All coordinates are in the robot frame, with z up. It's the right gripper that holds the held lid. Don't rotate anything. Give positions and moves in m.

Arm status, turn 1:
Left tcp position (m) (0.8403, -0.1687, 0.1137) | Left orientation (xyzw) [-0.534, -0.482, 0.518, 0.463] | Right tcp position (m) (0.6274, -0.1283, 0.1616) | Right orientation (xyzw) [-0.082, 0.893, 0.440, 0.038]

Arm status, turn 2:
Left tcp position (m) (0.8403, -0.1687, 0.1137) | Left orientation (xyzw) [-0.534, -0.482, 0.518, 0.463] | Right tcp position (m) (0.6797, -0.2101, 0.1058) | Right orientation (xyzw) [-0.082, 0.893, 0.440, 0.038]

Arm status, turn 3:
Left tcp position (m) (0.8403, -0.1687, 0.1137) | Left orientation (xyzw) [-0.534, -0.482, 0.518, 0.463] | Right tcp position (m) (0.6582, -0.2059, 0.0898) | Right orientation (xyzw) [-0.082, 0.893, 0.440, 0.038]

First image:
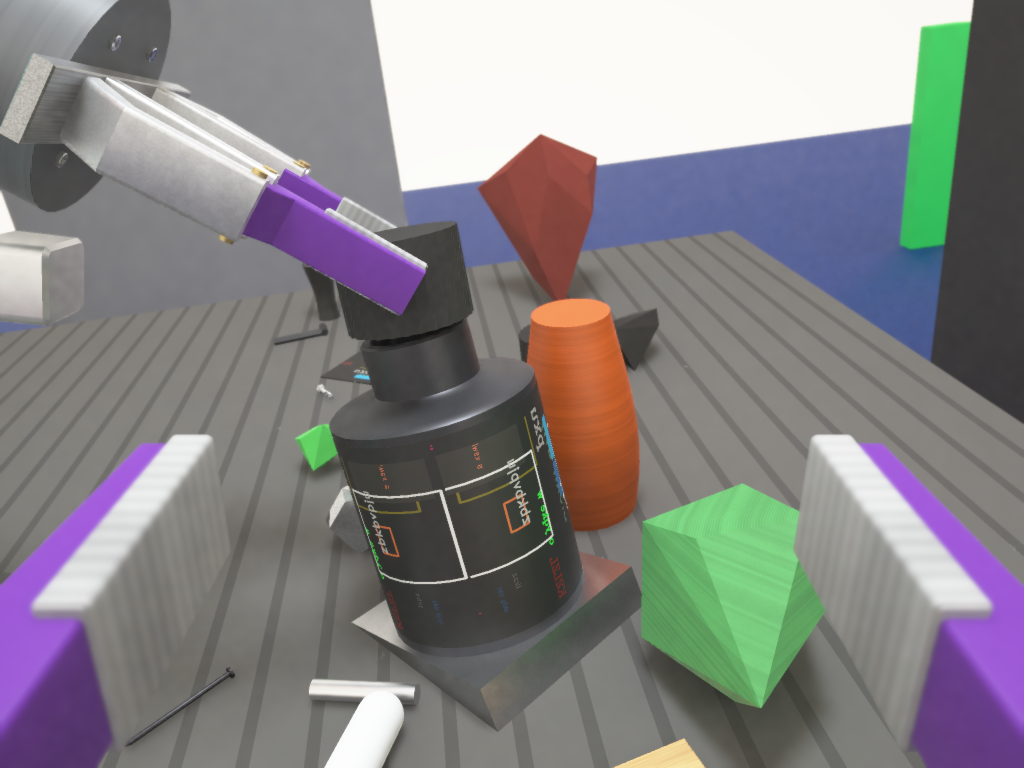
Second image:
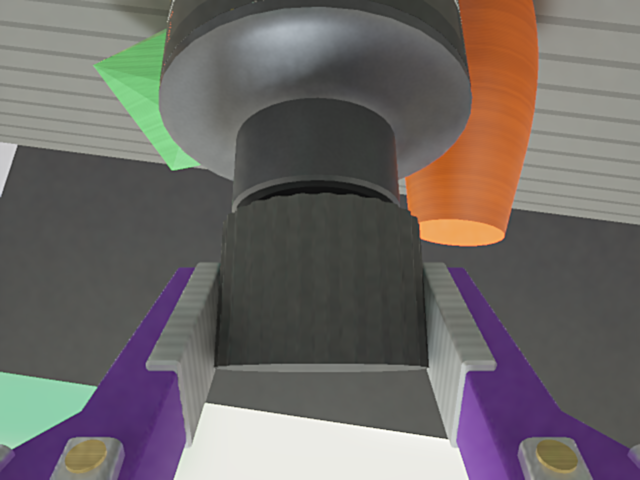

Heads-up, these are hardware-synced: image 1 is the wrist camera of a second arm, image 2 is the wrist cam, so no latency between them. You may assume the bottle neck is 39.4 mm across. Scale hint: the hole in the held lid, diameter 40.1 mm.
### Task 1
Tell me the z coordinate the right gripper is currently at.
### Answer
0.0898
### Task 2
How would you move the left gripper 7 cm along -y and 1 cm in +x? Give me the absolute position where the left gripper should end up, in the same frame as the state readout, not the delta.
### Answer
(0.8503, -0.2387, 0.1137)
